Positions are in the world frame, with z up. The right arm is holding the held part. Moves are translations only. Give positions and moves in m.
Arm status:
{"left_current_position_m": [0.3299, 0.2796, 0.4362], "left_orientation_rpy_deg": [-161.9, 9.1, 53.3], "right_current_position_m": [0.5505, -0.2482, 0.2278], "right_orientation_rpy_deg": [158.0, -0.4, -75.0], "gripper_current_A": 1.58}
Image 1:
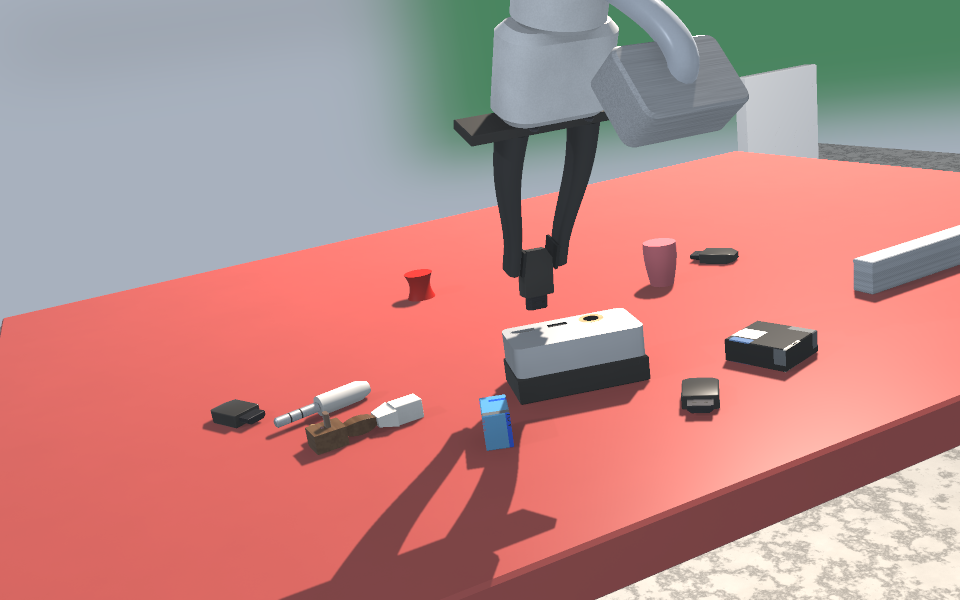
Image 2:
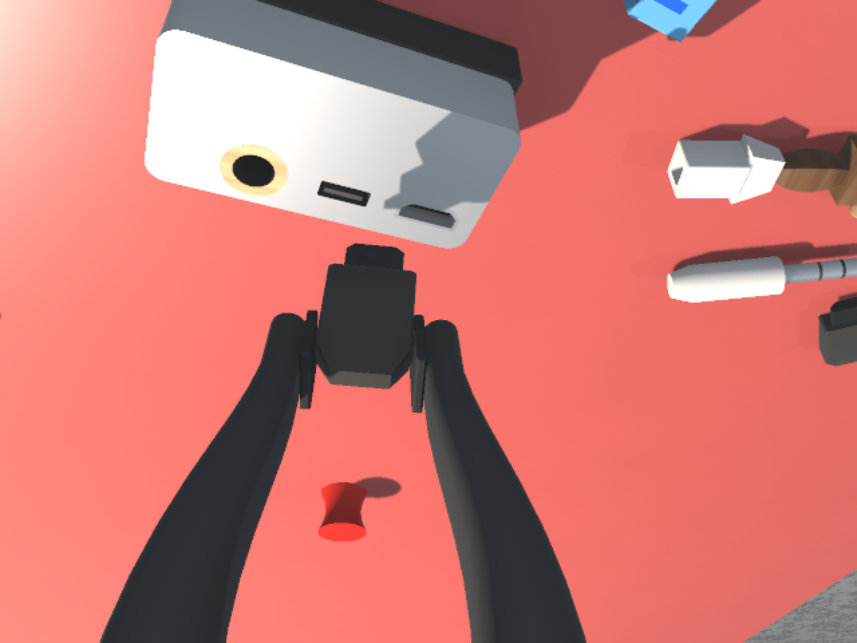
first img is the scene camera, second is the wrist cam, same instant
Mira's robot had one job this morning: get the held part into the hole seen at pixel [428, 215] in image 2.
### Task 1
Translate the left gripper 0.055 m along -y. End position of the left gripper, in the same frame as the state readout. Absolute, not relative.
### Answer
[0.3299, 0.2246, 0.4362]

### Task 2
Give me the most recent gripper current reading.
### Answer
1.58 A

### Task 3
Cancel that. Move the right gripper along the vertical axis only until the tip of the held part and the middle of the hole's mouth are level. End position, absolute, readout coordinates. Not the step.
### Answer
[0.5505, -0.2482, 0.2168]
